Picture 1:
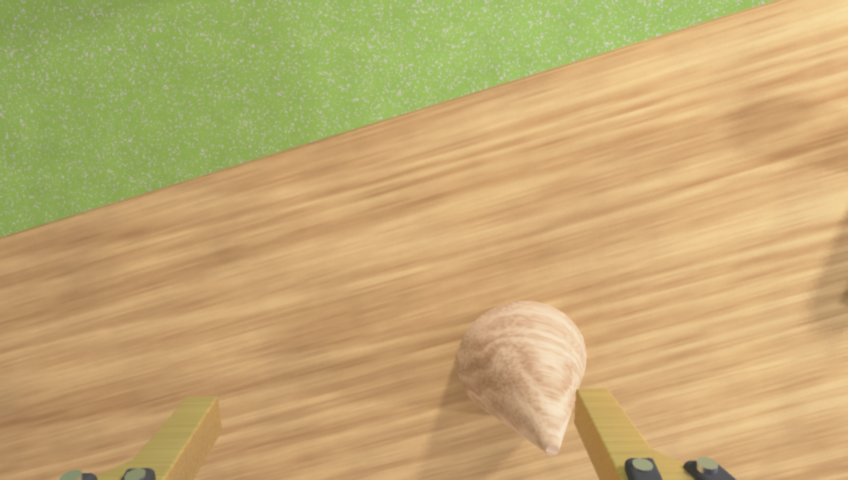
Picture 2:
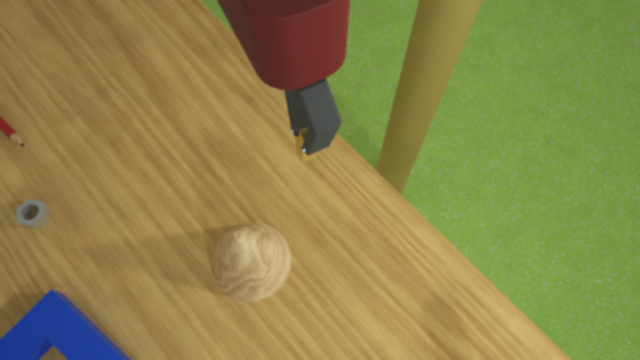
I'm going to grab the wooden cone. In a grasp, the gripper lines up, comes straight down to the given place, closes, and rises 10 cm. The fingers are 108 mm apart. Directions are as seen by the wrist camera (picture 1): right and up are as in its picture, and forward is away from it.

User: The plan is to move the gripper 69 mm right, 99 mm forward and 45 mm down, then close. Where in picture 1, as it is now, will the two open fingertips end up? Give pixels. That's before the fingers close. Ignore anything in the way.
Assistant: [438, 445] and [665, 440]

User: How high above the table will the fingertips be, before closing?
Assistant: 76 mm

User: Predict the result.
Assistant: It's held firmly, and lifts cleanly.
